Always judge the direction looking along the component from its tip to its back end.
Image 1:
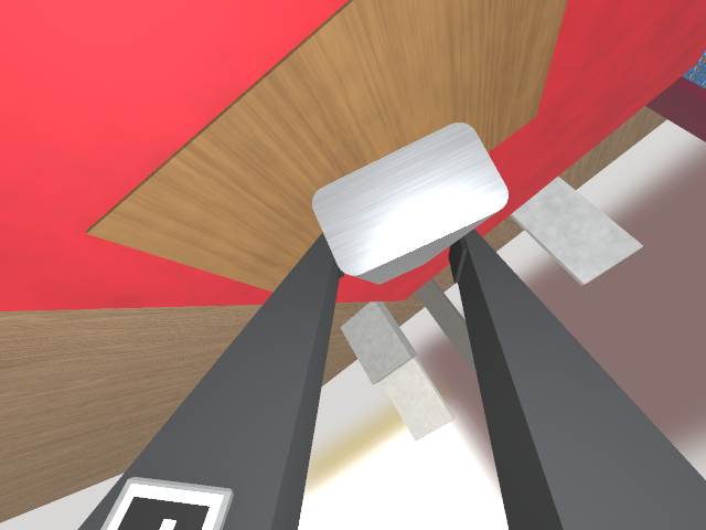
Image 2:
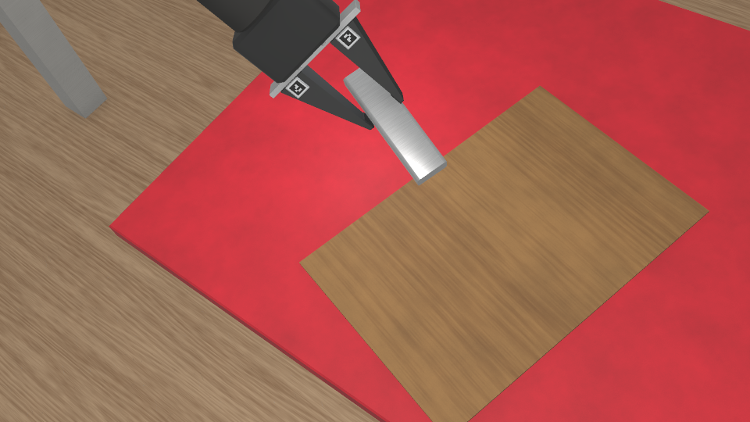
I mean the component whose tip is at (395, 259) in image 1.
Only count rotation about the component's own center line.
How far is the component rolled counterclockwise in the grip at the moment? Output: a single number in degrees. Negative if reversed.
-27
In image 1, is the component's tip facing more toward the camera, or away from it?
Away
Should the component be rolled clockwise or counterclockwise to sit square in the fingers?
Counterclockwise
